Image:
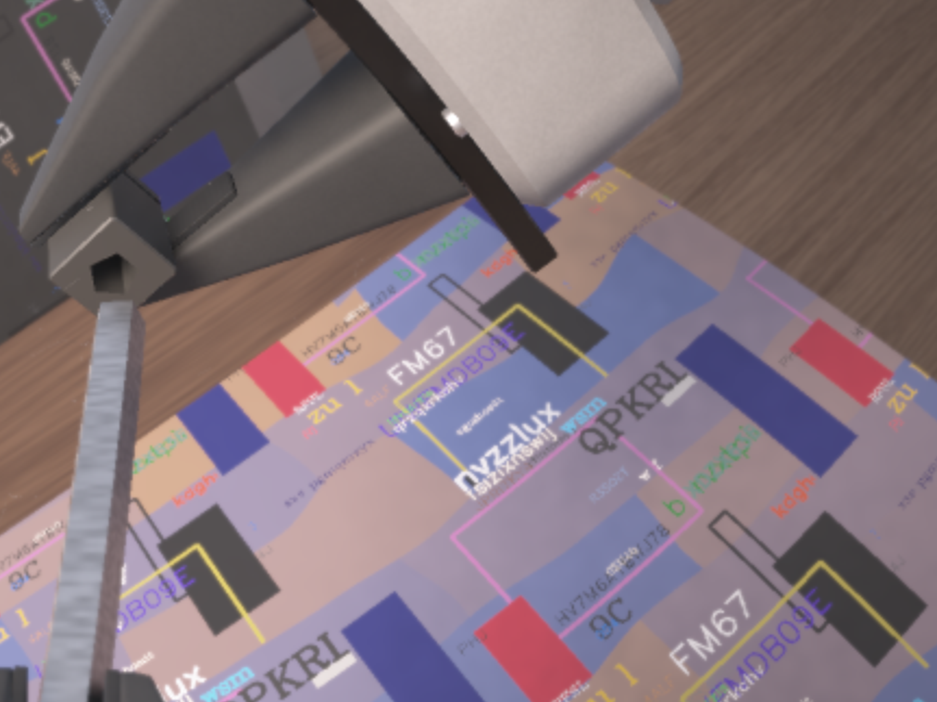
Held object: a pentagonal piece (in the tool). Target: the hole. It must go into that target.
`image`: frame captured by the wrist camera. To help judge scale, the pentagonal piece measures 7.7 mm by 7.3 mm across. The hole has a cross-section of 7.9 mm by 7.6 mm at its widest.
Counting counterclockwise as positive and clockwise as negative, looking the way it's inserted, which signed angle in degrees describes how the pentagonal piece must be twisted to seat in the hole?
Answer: 20°
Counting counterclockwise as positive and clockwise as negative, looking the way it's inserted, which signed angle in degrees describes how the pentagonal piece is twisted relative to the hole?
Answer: -20°
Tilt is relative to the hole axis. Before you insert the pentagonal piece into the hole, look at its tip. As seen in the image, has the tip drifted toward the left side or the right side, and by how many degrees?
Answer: The right side, 9 degrees
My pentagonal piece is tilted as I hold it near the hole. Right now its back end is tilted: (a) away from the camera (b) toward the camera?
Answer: a
